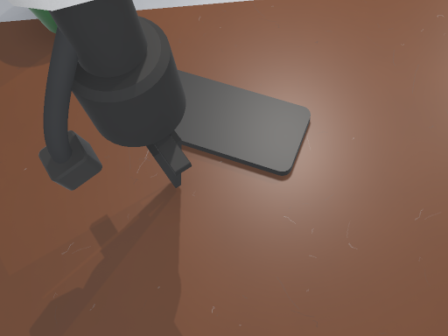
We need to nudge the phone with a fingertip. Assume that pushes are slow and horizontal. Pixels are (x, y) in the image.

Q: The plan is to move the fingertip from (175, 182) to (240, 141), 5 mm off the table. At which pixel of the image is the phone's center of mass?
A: (226, 120)

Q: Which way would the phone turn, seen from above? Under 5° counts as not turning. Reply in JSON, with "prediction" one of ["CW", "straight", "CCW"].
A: {"prediction": "CCW"}
